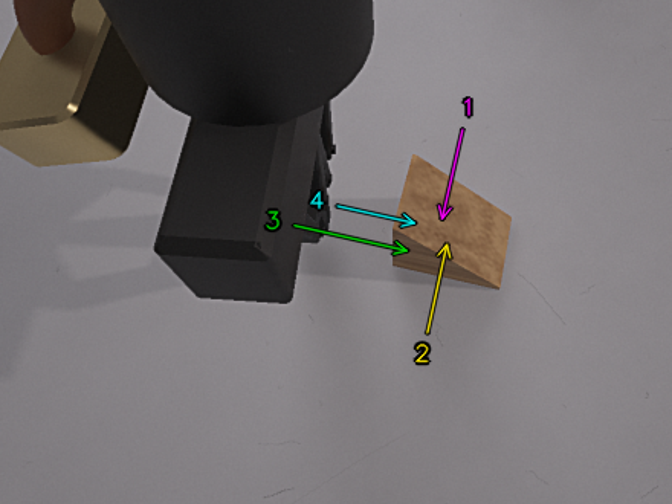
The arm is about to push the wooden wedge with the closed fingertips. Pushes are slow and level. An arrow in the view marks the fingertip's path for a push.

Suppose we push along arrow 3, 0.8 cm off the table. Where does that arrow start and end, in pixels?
From (294, 225) to (406, 250)

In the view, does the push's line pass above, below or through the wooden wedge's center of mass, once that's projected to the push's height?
Below it

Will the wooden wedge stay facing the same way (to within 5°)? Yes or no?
No
